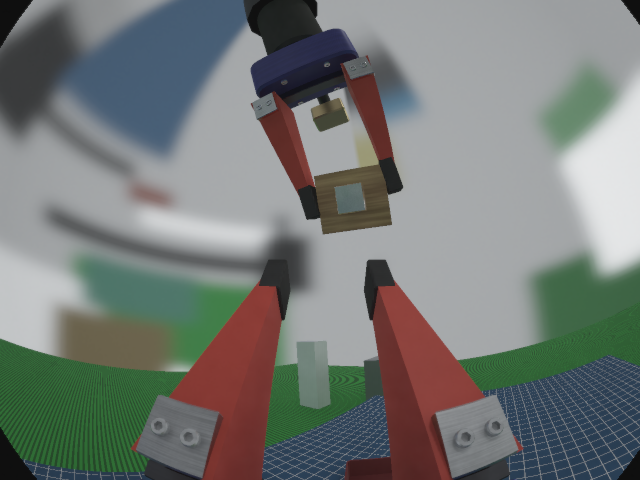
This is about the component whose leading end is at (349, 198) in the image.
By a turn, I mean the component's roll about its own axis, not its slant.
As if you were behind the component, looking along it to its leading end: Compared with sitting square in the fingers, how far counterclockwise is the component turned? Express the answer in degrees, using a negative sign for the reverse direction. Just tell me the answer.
9
